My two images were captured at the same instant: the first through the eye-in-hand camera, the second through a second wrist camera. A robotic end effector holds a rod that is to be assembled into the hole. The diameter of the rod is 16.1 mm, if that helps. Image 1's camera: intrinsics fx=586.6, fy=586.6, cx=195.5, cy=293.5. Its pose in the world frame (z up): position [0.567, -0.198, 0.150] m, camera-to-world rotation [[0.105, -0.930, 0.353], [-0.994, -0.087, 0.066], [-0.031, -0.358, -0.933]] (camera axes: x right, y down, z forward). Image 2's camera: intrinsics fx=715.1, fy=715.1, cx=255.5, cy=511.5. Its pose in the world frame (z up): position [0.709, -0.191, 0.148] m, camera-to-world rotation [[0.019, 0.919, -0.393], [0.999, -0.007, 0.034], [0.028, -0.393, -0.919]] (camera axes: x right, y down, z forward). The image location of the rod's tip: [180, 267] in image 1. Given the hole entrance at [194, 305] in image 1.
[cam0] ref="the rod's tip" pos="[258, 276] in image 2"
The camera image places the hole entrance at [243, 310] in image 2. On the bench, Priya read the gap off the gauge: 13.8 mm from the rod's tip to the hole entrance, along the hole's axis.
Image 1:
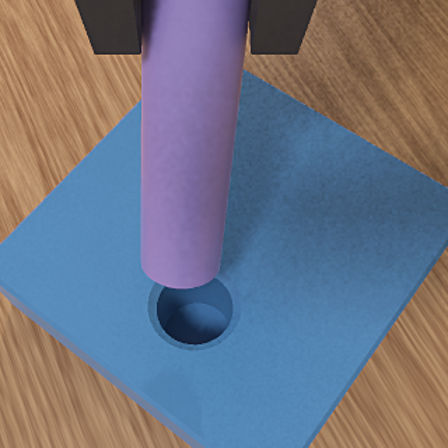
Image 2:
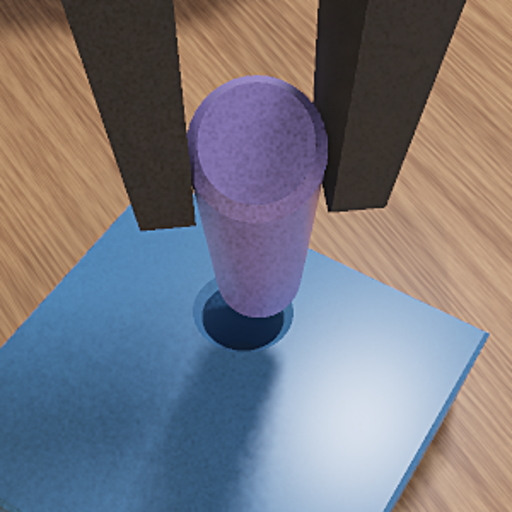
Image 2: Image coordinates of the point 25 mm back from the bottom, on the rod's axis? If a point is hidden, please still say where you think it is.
[258, 235]

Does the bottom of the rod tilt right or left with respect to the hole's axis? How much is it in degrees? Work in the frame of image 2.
1.3 deg right

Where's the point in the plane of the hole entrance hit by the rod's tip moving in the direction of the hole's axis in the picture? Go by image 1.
[183, 292]

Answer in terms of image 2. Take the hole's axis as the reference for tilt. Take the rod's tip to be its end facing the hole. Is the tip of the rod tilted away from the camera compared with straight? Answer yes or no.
yes

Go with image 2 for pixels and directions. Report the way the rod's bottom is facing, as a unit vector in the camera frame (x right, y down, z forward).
[0.01, -0.07, 1.00]

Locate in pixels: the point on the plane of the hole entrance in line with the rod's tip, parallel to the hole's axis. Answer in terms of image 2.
[256, 322]

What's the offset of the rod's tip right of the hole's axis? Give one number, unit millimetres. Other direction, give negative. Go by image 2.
2.9

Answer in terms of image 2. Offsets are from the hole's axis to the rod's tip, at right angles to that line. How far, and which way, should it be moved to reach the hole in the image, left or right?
2.9 mm left

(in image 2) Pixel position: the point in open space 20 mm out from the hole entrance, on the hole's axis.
[244, 240]

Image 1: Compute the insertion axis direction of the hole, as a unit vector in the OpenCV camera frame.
[0.03, 0.36, 0.93]

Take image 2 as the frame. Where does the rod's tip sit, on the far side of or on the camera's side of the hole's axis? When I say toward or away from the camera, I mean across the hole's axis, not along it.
camera's side

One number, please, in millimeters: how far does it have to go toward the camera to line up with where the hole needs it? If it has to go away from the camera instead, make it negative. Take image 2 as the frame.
-2.8 mm

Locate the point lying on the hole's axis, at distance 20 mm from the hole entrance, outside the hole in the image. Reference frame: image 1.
[191, 269]

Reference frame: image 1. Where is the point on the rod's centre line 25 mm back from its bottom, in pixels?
[186, 158]
